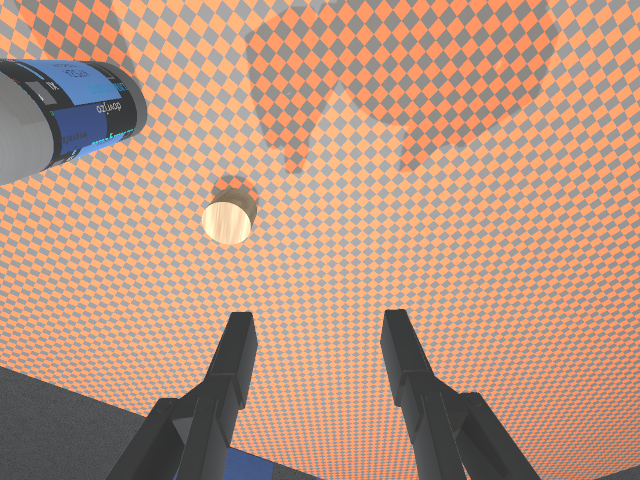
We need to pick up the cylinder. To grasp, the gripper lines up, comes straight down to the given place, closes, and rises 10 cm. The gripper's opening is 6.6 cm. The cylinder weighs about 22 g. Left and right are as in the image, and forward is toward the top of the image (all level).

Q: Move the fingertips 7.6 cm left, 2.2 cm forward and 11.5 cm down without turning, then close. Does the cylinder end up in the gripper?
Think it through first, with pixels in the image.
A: Open fingertips: [185, 201] and [265, 200]
Their height above the table: 2.0 cm
Way in: clear.
The fingers overlap it by 1.0 cm from their tips.
Width at the pads: 3.8 cm
Once gripped, the pads press on it about 10° from head-on.
Weight: about 22 g
Center of mass: [231, 215], 1.3 cm horizontally from the middle of where it's gripped
The pads can hold that.
Answer: Yes.

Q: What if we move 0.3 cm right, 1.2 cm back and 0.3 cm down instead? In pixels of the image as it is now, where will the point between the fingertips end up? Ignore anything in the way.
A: [323, 337]

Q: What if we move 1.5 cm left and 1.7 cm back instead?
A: [292, 349]

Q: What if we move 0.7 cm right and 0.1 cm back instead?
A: [332, 329]

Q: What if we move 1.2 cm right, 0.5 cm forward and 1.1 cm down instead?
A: [341, 306]
